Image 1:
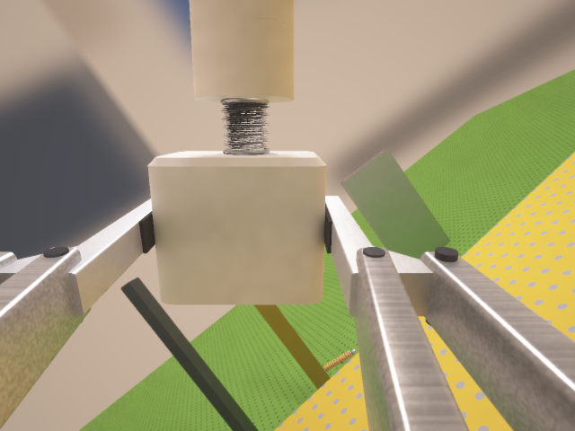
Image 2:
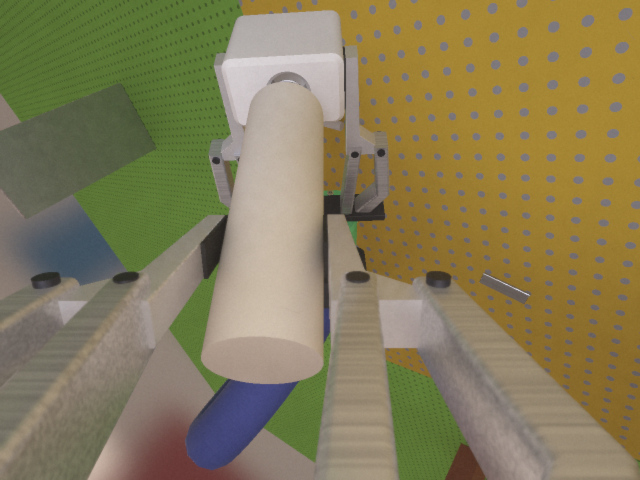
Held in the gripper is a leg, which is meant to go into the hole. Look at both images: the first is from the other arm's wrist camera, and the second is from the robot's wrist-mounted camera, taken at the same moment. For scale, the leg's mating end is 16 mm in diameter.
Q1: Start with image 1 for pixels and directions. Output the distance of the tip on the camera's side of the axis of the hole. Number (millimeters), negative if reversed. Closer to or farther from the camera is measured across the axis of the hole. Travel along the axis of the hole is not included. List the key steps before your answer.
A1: Image 1: tip at (246, 153), hole at (246, 153)
Image 2: tip at (288, 95), hole at (288, 93)
Let g be the gap along the axis, d the offset away from image 1's camera, and s the offset to the right in image 1
s ≈ -0.2 mm
In image 1 it looks 0.2 mm out along the axis: 1.0 g + 0.07 d = 0.2
In image 2 it looks 0.6 mm out along the axis: 0.52 g - 0.81 d - 0.27 s = 0.6
Solving: g = 0.2 mm, d = -0.5 mm
So: 0.5
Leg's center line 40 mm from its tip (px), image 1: (242, 20)
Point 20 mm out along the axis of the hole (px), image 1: (245, 90)
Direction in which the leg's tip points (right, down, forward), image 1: [0.00, 0.97, 0.23]
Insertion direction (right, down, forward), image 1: [0.00, 0.97, 0.24]
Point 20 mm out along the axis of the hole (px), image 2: (285, 119)
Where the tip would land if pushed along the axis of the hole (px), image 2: (288, 94)
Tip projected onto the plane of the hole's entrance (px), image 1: (246, 154)
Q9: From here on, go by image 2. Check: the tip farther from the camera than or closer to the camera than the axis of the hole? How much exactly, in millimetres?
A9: Farther, 0.6 mm
